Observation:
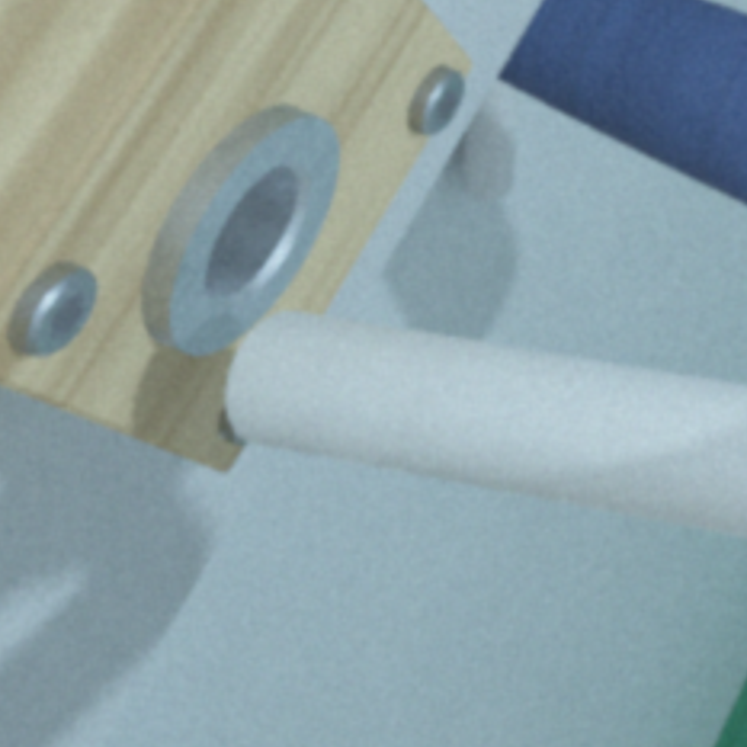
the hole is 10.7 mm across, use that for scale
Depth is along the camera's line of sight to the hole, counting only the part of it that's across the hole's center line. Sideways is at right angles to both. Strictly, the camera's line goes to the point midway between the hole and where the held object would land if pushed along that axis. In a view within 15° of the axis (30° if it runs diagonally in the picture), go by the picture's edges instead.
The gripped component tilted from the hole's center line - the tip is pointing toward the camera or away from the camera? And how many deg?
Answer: 17.7° away
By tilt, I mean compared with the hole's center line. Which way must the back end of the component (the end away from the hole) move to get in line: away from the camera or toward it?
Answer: Away from the camera
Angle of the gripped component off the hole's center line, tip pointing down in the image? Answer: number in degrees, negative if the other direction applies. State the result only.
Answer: 11.2
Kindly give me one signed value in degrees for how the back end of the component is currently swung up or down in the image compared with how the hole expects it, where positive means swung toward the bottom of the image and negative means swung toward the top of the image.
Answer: -11.2°
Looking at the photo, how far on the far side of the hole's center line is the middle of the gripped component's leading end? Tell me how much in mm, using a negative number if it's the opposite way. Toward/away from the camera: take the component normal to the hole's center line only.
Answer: -1.8
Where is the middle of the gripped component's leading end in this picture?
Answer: [276, 377]
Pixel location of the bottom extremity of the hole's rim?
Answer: [220, 300]
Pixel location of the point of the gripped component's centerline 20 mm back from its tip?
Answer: [507, 418]
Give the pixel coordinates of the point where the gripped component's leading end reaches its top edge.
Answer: [301, 313]
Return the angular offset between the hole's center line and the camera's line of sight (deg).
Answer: 65.4
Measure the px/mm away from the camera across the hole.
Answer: 5.8
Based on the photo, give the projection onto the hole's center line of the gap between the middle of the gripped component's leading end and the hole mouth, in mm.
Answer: 7.5
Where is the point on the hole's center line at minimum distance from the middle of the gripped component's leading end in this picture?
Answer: [347, 273]
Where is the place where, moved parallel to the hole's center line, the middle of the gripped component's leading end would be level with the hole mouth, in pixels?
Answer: [186, 337]
